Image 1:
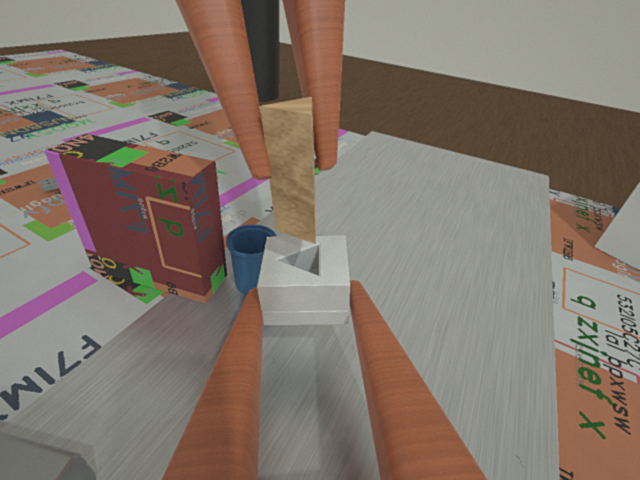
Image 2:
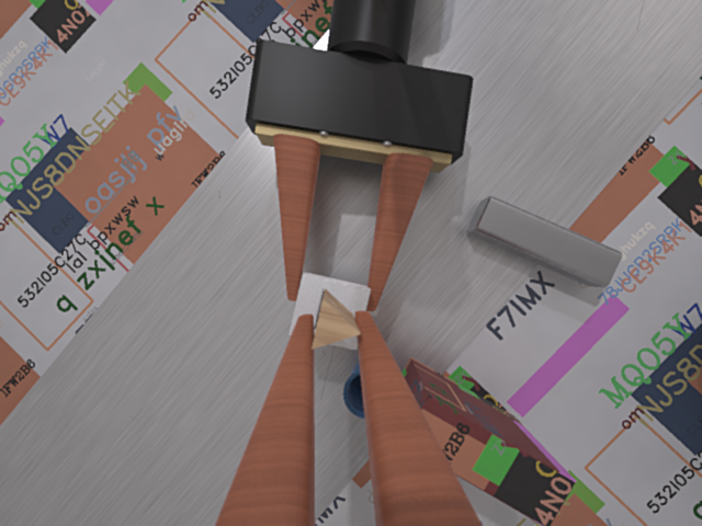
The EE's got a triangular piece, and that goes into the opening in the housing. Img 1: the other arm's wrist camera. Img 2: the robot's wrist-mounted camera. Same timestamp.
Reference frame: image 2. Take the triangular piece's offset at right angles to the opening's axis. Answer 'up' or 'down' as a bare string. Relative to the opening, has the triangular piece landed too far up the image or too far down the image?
up
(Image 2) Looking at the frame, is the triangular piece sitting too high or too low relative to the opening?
Too high
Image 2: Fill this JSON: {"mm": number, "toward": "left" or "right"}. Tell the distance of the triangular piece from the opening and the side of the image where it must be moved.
{"mm": 1, "toward": "left"}
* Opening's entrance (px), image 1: (304, 258)
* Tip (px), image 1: (302, 230)
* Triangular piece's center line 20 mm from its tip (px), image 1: (299, 183)
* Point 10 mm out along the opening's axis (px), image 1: (303, 239)
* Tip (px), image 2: (331, 309)
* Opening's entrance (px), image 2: (329, 312)
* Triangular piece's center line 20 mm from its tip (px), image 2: (331, 315)
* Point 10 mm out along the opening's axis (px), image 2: (329, 315)
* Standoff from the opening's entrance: 18 mm
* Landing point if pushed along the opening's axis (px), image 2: (331, 304)
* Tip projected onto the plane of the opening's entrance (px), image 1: (304, 265)
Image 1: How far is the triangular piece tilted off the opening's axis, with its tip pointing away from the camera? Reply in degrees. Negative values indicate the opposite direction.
0
